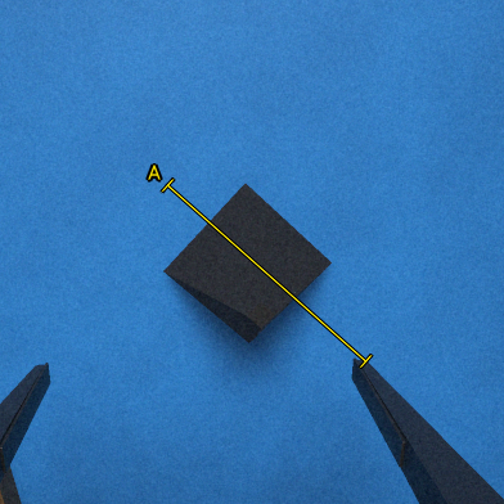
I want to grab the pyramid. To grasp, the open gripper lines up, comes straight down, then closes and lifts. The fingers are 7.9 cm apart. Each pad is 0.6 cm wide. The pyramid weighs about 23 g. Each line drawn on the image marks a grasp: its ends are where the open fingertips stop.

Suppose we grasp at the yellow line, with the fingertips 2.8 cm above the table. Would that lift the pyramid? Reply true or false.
true
